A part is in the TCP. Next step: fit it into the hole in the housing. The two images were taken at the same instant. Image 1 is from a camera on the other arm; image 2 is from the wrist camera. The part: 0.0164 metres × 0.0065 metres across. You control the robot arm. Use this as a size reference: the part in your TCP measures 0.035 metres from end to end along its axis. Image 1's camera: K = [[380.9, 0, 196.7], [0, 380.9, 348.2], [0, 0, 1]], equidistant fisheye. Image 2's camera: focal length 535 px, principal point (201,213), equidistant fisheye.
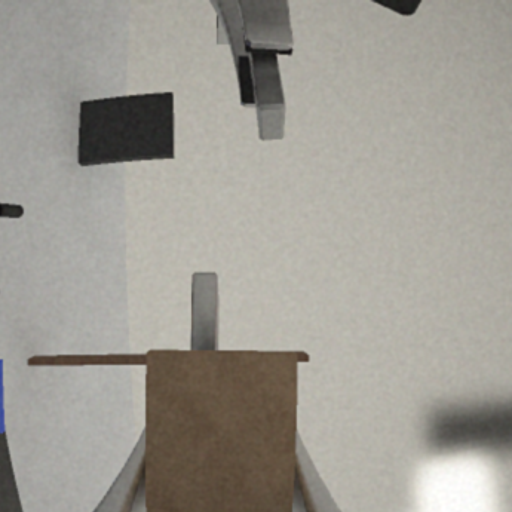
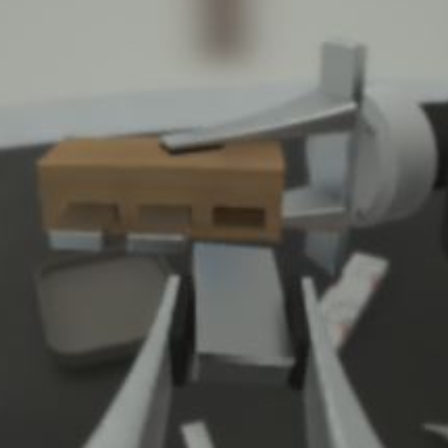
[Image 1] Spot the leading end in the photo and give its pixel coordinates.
(271,125)
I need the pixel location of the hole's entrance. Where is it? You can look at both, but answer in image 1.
(200,353)
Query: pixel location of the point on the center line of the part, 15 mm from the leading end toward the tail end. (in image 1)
(265,80)
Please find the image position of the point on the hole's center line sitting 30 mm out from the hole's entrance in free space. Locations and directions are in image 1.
(201,213)
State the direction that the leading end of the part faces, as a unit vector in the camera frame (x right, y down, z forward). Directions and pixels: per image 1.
[0.04, 1.00, 0.02]
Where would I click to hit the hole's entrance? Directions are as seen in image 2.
(239,217)
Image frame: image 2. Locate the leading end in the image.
(231,256)
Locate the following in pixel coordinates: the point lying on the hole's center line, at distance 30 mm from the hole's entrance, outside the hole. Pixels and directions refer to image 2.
(238,265)
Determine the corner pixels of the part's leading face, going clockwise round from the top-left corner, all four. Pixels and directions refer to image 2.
(197,243), (268,249), (264,269), (195,263)
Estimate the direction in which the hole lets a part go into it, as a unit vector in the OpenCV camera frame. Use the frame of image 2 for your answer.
[0.07, -0.42, 0.91]
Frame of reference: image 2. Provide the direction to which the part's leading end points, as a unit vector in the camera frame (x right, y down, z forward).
[-0.01, -0.46, 0.89]
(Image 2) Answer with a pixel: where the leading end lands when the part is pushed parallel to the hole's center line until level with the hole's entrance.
(235,168)
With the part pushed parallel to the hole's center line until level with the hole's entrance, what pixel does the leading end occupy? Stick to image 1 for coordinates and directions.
(281,355)
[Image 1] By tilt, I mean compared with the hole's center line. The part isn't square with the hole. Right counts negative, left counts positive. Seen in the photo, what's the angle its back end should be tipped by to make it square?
-2°
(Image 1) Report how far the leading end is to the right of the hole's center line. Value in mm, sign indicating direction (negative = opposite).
+16.5
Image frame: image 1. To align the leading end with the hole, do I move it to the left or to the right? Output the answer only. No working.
Left
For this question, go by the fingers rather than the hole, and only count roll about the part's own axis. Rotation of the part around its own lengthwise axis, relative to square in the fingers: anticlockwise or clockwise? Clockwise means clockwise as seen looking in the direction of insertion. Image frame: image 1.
Clockwise
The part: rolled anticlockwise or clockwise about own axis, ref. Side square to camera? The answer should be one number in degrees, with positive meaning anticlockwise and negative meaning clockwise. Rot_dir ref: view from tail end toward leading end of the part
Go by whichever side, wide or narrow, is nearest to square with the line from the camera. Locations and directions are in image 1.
+4
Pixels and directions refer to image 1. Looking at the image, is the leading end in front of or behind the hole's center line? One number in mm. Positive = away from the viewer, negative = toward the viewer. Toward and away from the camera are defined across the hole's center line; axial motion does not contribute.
+2.6
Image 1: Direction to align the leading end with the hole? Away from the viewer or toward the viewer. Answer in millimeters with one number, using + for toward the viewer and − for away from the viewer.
+2.6
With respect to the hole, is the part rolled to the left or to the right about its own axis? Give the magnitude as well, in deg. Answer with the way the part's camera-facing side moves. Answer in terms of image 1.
6° left
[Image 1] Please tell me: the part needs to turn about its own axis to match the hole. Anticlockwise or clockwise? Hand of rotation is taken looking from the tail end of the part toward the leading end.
Anticlockwise
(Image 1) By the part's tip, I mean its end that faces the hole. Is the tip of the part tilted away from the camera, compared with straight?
Yes
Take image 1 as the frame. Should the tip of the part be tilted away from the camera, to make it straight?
No
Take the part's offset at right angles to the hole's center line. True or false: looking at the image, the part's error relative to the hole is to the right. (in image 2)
False
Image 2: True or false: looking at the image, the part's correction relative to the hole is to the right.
True
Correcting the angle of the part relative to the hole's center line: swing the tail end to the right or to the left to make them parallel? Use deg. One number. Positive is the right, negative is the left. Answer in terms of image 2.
-5
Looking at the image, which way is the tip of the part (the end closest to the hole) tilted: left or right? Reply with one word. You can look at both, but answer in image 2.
left
